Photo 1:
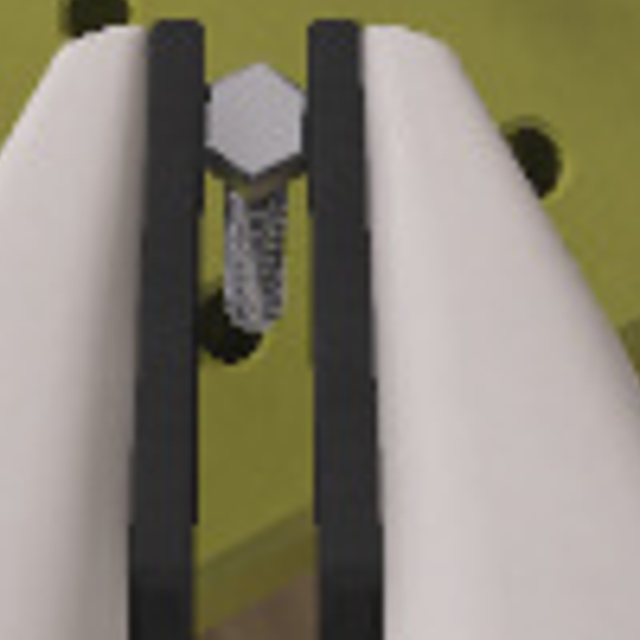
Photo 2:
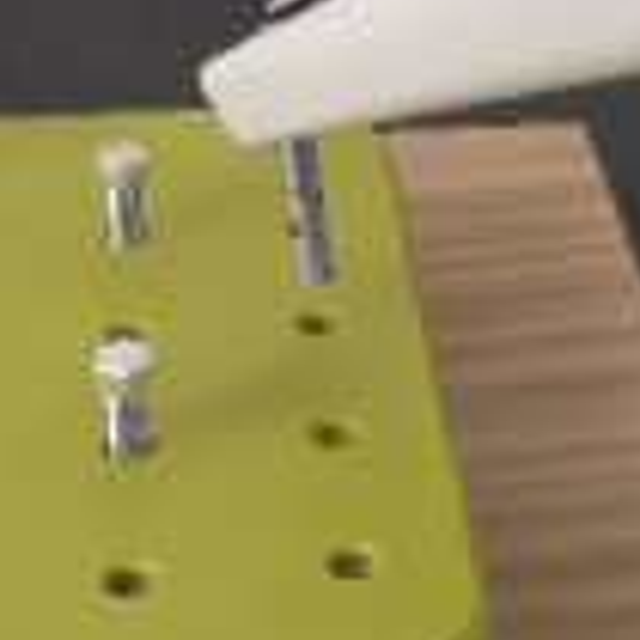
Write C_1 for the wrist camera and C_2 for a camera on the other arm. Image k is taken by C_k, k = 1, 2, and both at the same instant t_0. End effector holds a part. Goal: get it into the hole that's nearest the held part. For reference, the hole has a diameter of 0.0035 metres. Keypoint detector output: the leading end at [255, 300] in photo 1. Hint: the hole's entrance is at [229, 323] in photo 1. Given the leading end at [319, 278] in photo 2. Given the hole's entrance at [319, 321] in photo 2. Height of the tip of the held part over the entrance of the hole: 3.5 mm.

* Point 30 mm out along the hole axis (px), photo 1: [217, 192]
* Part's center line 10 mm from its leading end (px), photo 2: [303, 175]
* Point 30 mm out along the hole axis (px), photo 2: [312, 7]
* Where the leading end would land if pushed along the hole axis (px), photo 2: [320, 313]
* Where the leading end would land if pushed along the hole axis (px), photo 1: [255, 313]

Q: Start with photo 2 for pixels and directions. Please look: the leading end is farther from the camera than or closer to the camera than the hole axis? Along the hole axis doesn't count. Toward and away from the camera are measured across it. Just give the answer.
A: Farther

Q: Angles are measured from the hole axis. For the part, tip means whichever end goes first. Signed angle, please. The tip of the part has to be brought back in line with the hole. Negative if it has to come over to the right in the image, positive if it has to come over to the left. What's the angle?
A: 6.9°

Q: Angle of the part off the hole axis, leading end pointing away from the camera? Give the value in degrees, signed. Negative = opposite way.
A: -3.5

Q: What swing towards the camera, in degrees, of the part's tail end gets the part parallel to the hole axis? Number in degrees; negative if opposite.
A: 3.5
